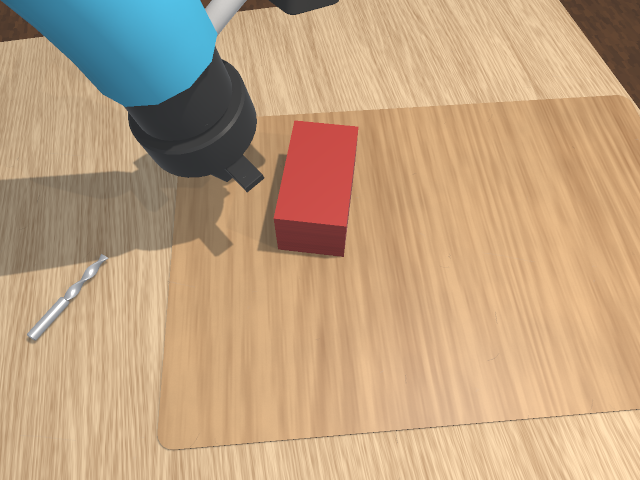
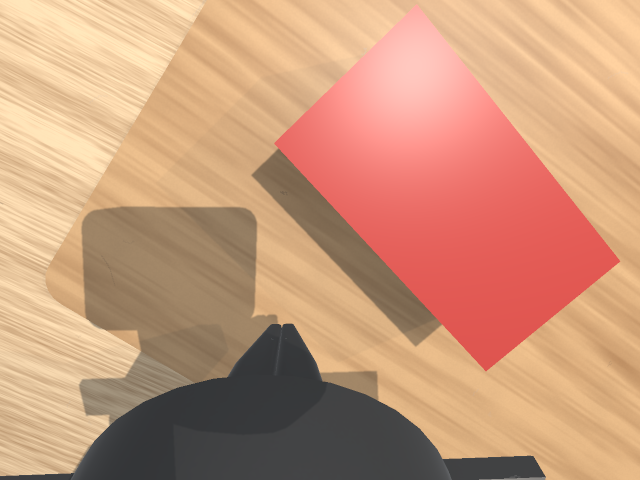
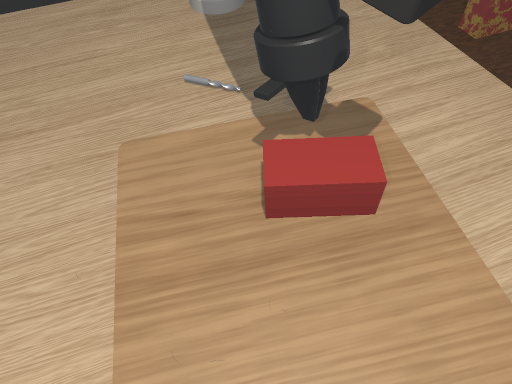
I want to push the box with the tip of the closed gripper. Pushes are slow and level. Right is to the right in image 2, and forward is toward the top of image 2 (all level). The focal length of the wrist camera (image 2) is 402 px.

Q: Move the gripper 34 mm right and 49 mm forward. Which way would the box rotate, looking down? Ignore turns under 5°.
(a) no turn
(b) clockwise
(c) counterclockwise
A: b

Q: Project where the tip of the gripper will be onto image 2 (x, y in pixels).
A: (385, 198)

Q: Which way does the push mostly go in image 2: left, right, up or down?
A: up

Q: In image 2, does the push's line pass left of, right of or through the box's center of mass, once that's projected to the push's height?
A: Left of it
